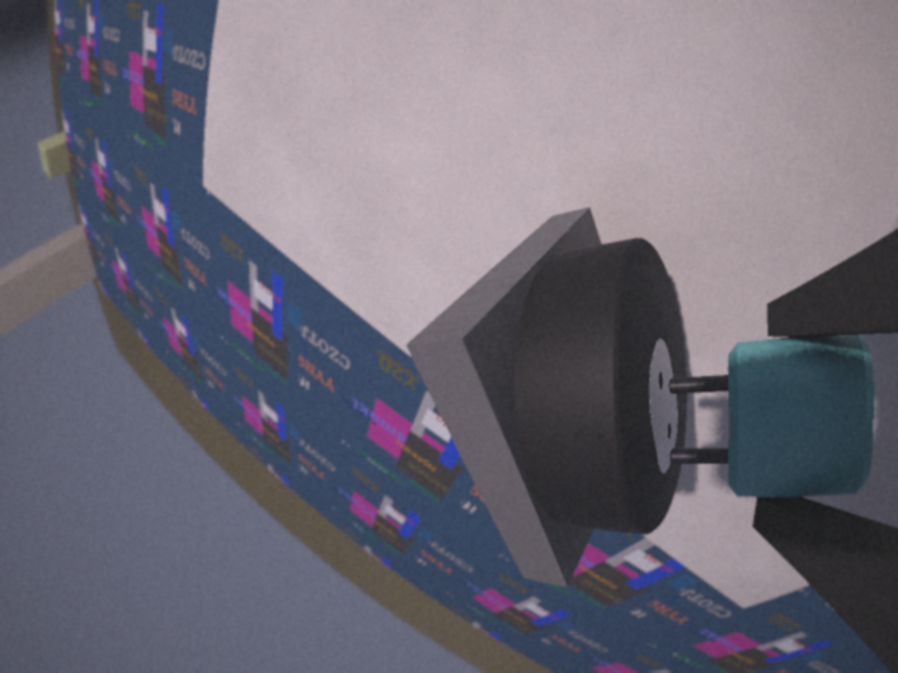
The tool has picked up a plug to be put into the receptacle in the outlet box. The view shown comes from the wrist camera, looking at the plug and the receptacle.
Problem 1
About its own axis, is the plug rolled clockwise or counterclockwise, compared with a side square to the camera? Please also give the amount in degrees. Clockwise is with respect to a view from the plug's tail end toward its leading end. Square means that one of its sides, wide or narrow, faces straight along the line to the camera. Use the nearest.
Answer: 8 degrees counterclockwise

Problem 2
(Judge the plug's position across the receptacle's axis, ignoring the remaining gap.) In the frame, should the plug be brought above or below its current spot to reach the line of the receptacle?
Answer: Above

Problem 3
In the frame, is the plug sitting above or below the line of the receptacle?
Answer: Below

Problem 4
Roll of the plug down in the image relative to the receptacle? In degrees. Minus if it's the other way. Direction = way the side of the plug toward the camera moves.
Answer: -32

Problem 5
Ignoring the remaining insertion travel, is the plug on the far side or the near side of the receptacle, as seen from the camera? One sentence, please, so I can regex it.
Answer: It is on the near side.

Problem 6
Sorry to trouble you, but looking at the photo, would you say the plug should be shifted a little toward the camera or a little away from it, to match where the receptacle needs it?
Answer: away

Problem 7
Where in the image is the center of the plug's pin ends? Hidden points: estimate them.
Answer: [670, 421]

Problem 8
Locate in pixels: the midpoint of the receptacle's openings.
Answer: [665, 406]

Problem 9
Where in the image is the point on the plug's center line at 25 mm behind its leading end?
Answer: [761, 418]

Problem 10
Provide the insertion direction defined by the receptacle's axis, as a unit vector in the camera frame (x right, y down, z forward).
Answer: [-0.76, 0.08, 0.65]

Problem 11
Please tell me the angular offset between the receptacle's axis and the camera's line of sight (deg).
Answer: 77

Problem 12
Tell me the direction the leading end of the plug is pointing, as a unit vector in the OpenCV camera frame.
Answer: [-0.76, 0.08, 0.65]

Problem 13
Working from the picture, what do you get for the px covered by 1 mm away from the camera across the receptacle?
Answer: 0.7

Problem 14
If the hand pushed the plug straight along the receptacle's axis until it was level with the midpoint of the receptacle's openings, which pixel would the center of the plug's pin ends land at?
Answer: [657, 421]

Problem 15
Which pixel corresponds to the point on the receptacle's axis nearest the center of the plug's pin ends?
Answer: [678, 406]

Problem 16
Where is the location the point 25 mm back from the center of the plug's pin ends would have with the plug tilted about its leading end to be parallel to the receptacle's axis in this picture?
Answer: [761, 418]

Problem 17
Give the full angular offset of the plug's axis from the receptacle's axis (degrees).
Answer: 0
